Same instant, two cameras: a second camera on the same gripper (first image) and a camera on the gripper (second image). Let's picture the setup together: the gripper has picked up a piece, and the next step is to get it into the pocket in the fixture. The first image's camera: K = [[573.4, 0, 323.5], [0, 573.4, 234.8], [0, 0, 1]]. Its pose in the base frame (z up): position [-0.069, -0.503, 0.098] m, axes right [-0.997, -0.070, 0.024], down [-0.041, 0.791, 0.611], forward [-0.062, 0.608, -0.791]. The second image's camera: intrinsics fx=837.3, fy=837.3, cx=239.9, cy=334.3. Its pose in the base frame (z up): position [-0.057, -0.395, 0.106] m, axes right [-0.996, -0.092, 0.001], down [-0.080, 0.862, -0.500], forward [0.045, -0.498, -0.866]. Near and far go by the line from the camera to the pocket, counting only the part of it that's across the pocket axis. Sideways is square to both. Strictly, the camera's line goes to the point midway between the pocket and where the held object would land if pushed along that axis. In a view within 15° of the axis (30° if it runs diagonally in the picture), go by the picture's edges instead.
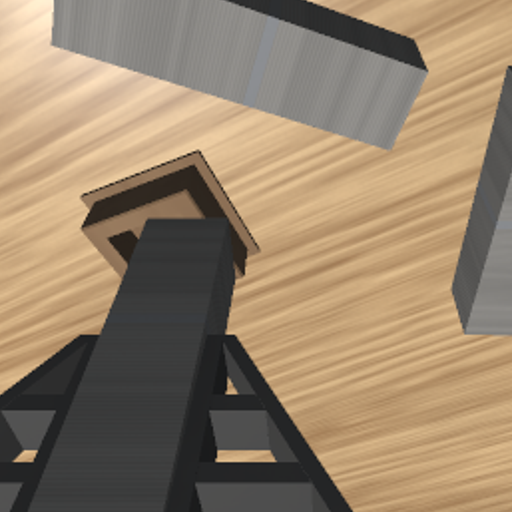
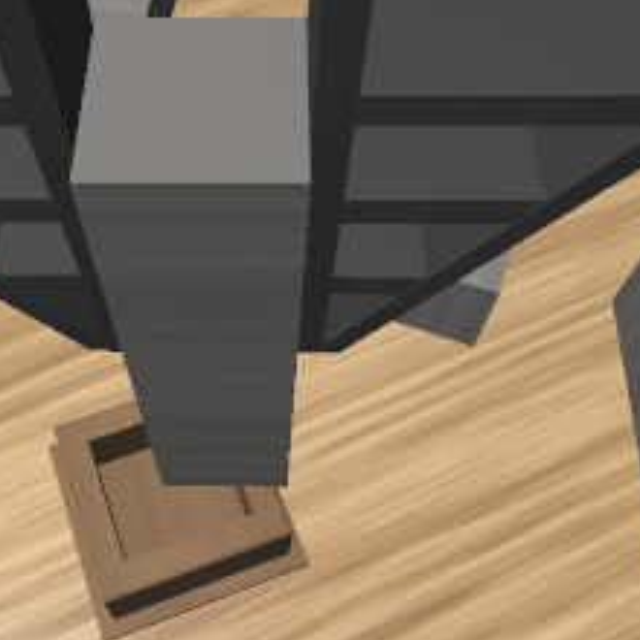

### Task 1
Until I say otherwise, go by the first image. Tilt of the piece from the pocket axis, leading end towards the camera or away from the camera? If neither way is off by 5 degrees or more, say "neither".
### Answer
neither
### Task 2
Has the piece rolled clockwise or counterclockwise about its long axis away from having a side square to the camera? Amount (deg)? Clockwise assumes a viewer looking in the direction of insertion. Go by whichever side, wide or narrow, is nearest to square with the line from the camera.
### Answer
19.7 degrees counterclockwise
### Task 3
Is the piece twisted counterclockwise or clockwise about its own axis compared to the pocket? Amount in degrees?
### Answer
21.9 degrees clockwise
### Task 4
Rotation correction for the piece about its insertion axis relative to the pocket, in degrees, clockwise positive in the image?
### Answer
-21.9
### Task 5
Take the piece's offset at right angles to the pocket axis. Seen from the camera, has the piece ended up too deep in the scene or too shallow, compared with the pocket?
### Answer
Too shallow
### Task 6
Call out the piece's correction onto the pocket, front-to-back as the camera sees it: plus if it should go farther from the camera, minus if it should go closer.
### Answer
+6.8 mm
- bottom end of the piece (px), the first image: (193, 248)
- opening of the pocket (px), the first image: (164, 255)
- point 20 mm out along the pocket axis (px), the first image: (141, 331)
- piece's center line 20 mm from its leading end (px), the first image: (170, 329)
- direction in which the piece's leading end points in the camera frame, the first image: [0.00, -0.62, 0.79]
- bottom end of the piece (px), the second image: (226, 428)
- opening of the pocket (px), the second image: (169, 477)
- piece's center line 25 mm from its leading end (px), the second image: (216, 322)
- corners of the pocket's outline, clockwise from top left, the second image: (87, 441), (209, 400), (254, 514), (124, 561)
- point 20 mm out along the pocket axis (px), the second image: (154, 406)
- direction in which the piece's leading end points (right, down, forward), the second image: [0.02, 0.49, 0.87]
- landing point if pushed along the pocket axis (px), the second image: (227, 441)
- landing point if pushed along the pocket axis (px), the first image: (196, 235)
